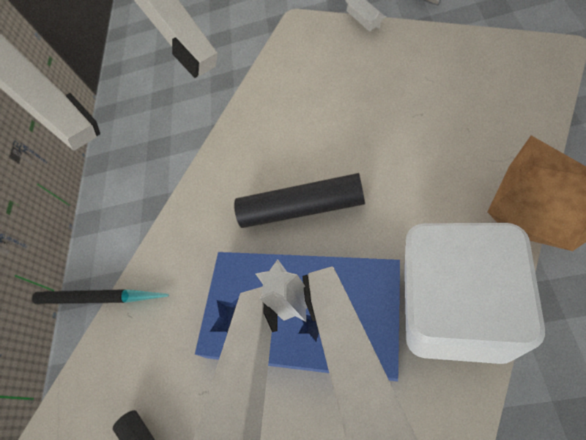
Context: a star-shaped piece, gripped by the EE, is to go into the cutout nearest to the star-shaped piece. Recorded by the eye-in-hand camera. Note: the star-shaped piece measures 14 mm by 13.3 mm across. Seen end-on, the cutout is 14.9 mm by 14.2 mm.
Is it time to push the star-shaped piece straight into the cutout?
Not yet. Turn the star-shaped piece 20 degrees clockwise, as seen from its rear end. Then push it straight in.
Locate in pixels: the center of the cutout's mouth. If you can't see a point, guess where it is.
x=312, y=324
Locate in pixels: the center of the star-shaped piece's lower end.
x=296, y=305
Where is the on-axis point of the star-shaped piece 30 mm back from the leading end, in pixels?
x=275, y=281
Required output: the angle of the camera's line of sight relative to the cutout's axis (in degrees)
16 degrees
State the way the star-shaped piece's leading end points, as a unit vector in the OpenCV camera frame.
[0.23, 0.45, 0.86]
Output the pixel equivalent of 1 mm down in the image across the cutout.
2.2
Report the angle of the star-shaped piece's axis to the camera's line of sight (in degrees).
19 degrees
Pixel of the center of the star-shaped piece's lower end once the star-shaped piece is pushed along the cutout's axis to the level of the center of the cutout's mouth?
x=312, y=324
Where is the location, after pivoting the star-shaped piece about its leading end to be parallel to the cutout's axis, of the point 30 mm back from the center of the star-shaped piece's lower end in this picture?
x=275, y=281
